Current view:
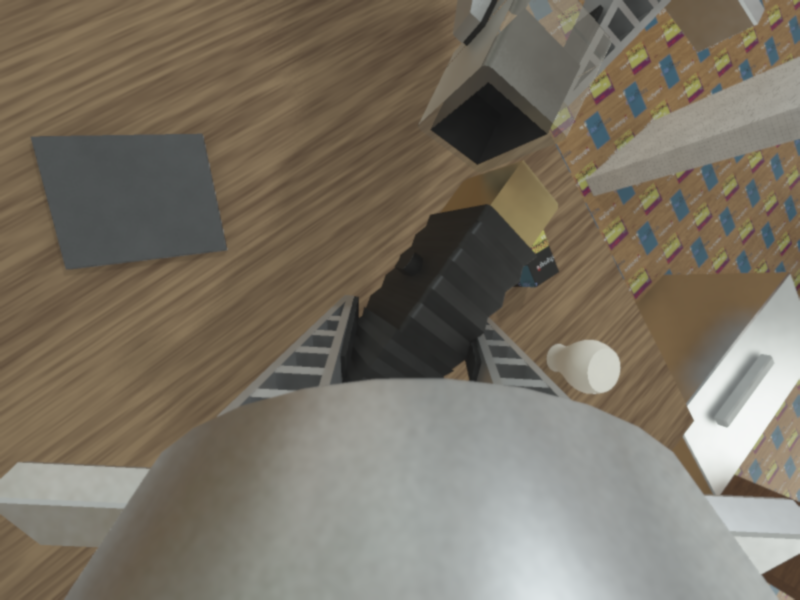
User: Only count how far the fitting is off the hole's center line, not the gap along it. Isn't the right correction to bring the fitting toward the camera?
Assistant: Yes
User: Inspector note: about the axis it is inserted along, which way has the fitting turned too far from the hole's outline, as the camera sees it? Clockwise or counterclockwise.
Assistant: clockwise
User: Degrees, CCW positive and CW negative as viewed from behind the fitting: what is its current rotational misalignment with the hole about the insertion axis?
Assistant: -2°
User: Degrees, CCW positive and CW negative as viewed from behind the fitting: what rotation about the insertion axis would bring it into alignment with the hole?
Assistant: 2°
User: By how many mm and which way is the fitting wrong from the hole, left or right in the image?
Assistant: 13.6 mm right
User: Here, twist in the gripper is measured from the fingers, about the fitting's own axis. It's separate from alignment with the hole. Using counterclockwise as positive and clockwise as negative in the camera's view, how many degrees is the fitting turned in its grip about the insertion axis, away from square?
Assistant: -24°
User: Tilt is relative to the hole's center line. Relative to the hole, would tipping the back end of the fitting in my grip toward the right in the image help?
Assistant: Yes
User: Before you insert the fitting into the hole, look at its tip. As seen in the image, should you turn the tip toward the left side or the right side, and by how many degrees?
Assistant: The left side, 10 degrees
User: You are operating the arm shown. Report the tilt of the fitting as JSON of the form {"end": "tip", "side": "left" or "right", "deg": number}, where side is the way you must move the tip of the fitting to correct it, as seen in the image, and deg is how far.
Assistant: {"end": "tip", "side": "left", "deg": 10}
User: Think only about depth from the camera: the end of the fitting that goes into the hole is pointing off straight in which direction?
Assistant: Away from the camera
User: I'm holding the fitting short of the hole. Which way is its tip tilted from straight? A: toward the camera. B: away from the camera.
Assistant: B
